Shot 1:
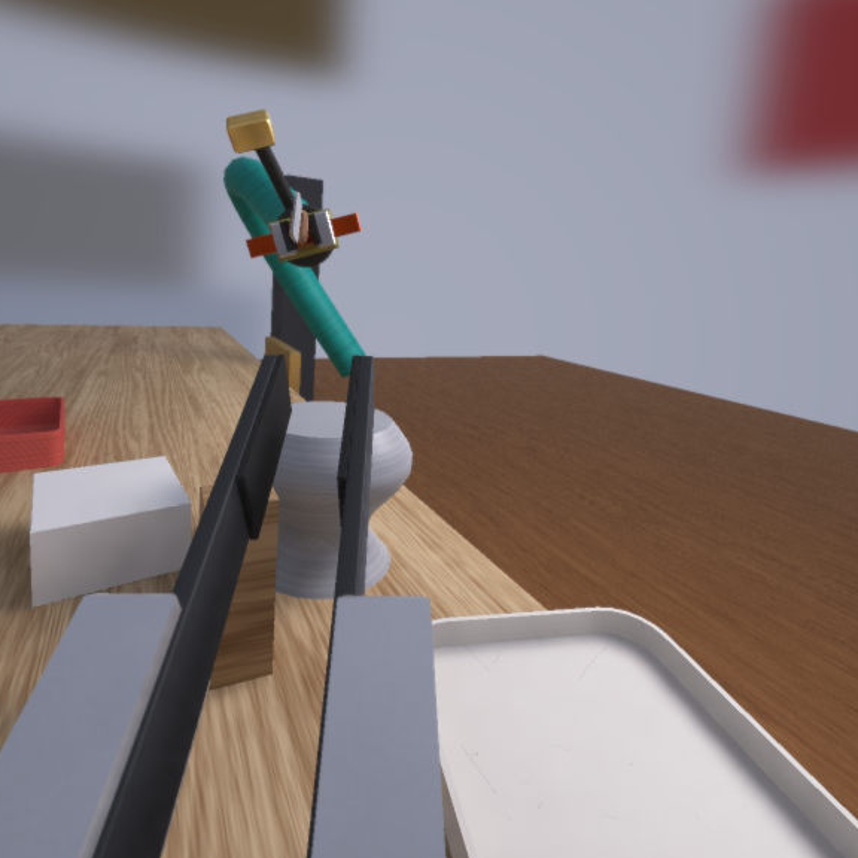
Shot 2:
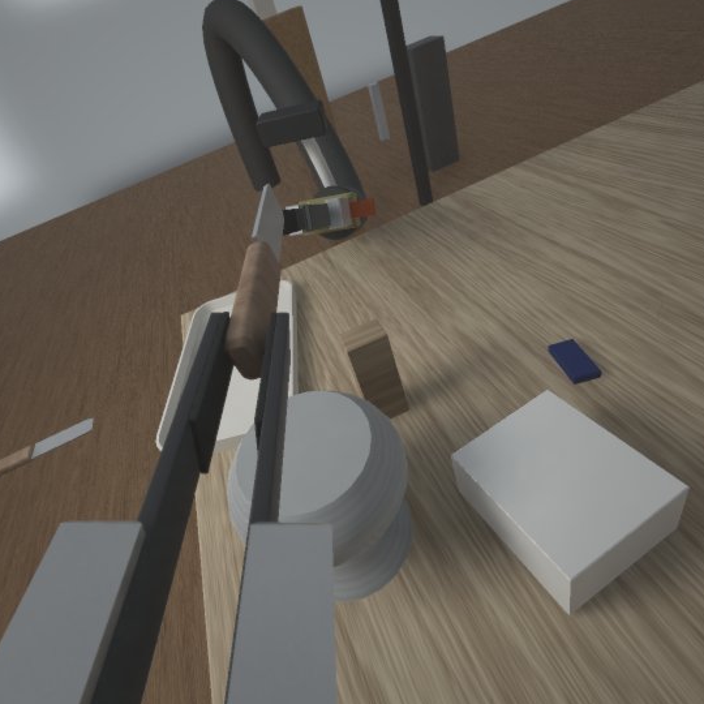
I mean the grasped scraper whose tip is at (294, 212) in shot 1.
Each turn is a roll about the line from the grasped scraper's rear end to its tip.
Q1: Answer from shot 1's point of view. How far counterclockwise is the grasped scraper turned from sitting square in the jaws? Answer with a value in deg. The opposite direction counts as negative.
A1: -22

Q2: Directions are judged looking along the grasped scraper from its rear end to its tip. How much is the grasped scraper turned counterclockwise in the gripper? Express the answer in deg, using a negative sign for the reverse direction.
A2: 22

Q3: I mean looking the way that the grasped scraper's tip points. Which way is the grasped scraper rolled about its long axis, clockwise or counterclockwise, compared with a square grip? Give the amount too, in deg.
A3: 22° counterclockwise

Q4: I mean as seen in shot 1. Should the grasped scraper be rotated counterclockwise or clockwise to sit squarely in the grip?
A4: Counterclockwise

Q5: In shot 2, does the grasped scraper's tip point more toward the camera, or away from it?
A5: Away

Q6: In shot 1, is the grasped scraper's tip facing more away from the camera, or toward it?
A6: Toward
